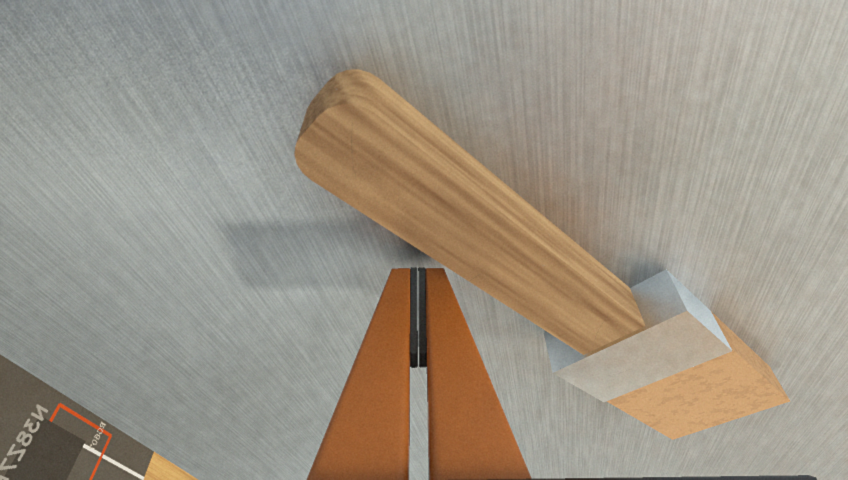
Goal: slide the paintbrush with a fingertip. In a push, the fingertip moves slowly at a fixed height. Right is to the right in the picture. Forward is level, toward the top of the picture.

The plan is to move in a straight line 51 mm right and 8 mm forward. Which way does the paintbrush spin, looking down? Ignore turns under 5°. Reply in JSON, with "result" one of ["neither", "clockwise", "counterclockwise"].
{"result": "clockwise"}
